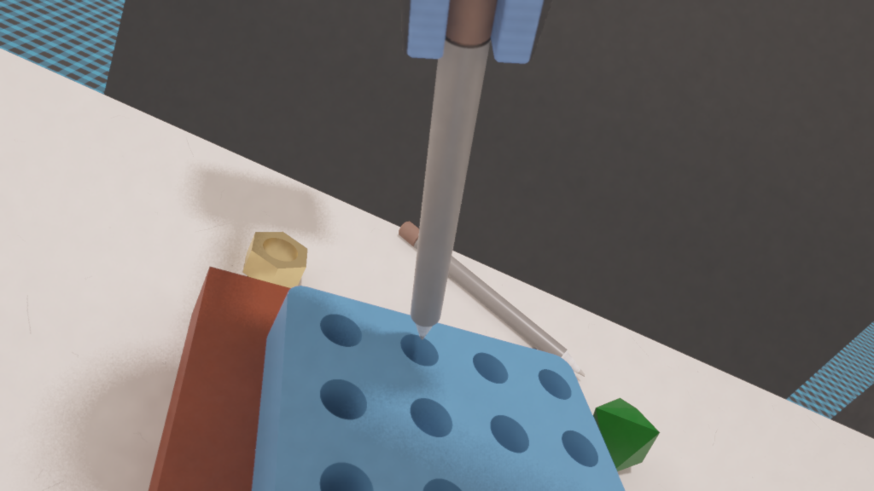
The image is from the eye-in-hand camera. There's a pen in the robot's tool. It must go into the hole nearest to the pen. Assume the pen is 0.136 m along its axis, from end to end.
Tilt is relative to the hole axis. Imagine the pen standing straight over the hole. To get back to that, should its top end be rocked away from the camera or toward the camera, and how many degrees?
Away from the camera, 24.8 degrees.
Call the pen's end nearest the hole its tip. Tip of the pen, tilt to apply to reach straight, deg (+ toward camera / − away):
24.8°
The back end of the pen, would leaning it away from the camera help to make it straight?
Yes
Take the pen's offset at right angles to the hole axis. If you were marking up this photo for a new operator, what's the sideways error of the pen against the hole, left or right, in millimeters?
Left, 1.6 mm
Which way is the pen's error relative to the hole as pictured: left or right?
Left
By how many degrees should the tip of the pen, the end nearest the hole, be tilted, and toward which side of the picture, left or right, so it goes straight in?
12.4° to the left
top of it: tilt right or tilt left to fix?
right
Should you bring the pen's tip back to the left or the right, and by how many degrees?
The left, 12.4°
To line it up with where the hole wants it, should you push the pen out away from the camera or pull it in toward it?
Pull in
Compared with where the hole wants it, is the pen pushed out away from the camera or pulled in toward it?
Pushed out
